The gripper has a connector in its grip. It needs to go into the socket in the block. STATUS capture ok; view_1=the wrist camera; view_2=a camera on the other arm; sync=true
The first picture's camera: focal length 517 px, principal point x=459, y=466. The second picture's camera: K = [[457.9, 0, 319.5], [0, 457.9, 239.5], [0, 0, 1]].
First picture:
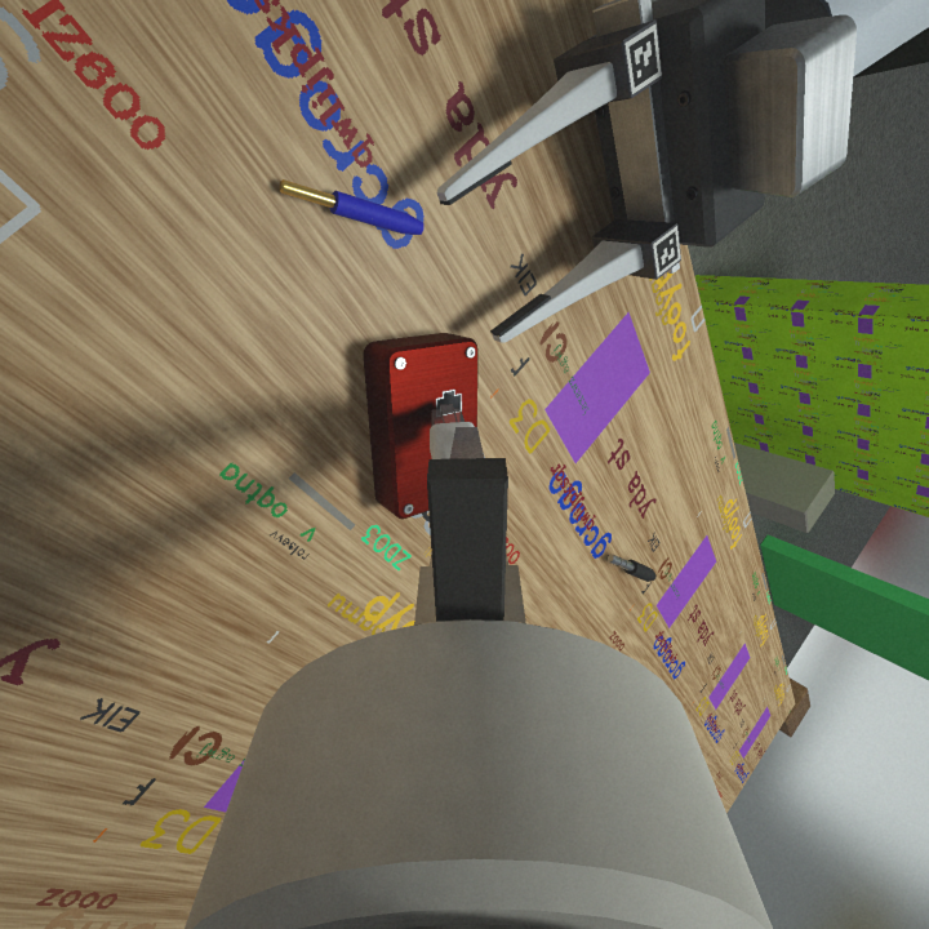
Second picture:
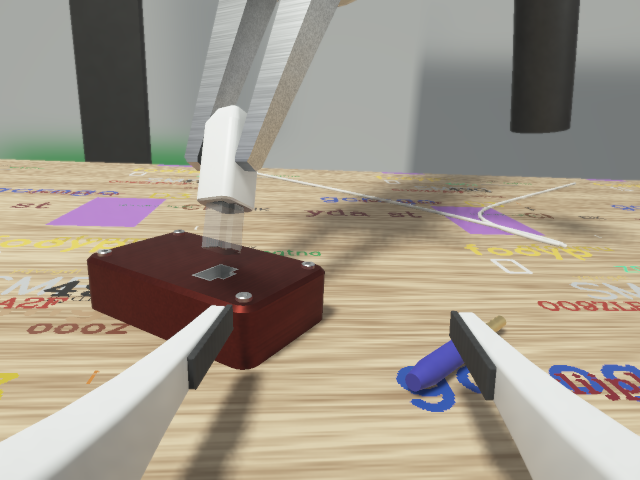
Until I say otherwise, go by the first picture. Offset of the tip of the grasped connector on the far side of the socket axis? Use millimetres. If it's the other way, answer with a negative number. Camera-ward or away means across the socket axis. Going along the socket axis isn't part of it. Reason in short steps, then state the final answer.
The first picture: leading end at x=445, y=415, socket at x=449, y=405
The second picture: leading end at x=221, y=251, socket at x=215, y=272
Let g be the gap along the axis, d the offset away from the first picture's camera, and s the offset downward in the first picture
s ≈ 4.5 mm
In the first picture it looks 0.3 mm out along the axis: 0.62 g + 0.79 d - 0.01 s = 0.3
In the second picture it looks 6.7 mm out along the axis: 0.94 g - 0.11 d + 0.34 s = 6.7
Solving: g = 5.1 mm, d = -3.6 mm
Answer: -3.6
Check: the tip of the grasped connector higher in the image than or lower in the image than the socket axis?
Lower
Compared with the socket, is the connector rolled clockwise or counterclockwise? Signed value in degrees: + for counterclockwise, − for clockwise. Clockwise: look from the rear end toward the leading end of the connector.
3
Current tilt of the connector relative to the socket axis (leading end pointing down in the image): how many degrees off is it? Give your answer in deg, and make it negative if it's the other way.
-25
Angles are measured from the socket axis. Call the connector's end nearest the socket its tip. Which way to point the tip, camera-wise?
Toward the camera.
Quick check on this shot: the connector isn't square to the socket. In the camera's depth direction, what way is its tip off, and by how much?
Away from the camera, 16°
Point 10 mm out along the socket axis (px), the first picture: x=463, y=411
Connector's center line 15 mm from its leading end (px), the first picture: x=451, y=437
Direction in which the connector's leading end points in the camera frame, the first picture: [-0.17, -0.61, 0.78]
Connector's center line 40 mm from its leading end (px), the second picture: x=232, y=136
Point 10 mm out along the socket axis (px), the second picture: x=215, y=241
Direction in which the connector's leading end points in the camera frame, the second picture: [-0.05, 0.97, -0.23]
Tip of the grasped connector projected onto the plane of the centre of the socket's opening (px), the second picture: x=221, y=266
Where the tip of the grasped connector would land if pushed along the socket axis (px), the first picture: x=438, y=412
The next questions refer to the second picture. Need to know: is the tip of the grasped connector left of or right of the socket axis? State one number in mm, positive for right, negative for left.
2.0
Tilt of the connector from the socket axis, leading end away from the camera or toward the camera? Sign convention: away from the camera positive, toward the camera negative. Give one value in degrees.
-29
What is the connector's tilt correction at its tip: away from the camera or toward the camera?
The tip needs 29° away from the camera.
